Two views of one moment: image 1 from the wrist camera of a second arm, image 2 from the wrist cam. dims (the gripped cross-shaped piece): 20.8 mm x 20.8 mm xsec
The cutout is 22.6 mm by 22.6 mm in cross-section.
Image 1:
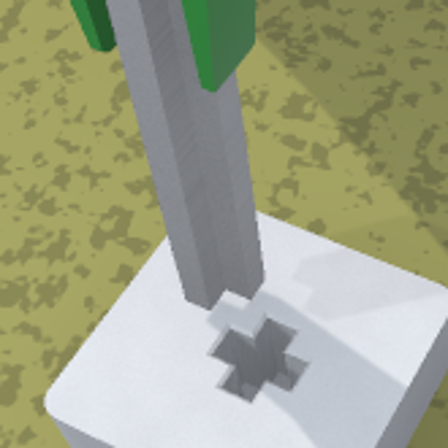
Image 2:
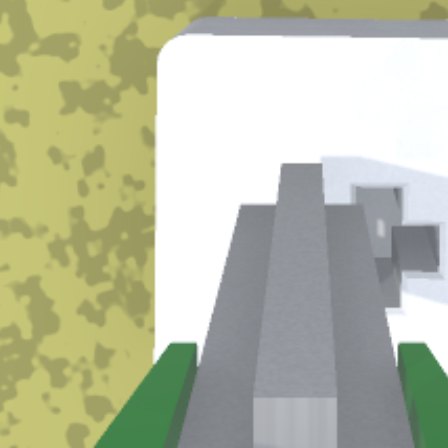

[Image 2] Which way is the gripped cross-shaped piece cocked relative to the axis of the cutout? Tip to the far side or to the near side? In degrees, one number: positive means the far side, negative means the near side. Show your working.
If it were straight, the gripped cross-shaped piece would be seen about 17° from end-on
It's seen about 15° from end-on
Its back end leans 17 - 15 = 2° to the near side, so its tip points to the far side
So: +2
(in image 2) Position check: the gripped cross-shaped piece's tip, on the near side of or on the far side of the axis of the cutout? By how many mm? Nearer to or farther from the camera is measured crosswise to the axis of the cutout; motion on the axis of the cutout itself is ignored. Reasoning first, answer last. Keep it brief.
Image 2: tip at (301, 224), cutout at (378, 249)
Image 1: tip at (220, 274), cutout at (259, 356)
Let g be the gap along the axis, d the offset away from image 2's camera, and s the offset to the right in image 2
s ≈ -13.4 mm
In image 2 it looks -6.0 mm out along the axis: 0.31 g + 0.94 d + 0.1 s = -6.0
In image 1 it looks 21.6 mm out along the axis: 0.52 g - 0.68 d - 0.52 s = 21.6
Solving: g = 15.1 mm, d = -9.9 mm
So: 9.9 mm to the near side
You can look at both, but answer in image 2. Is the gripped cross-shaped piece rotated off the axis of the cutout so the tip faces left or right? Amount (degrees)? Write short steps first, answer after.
Tip at (301, 224)
50 mm back along its center line: (299, 331)
If it were straight, that would be at (293, 344)
The difference has a component of 6.6 px right
At about 8.15 px/mm, that's 6.6 / 8.15 = 0.8 mm
Its back end leans asin(0.8 / 50) = 1° that way, so its tip points left
So: 1° left
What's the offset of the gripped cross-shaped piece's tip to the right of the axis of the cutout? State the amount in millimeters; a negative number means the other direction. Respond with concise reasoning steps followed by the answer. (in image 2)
Tip at (301, 224), cutout at (378, 249)
Gap along the axis ≈ 15.2 mm
Pushed straight in, it lands at (303, 199)
Its miss has a component of 72.4 px left
Scale that way ≈ 5.42 px/mm
Offset = 72.4 / 5.42 = 13.4 mm
So: -13.4
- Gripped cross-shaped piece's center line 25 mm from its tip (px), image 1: (207, 207)
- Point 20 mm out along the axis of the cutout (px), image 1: (249, 313)
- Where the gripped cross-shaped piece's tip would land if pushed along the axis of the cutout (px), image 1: (229, 308)
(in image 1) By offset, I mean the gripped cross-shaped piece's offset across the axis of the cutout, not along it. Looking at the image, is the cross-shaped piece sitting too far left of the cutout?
Yes
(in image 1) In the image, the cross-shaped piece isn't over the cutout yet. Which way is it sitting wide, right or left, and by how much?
Left, 4.3 mm
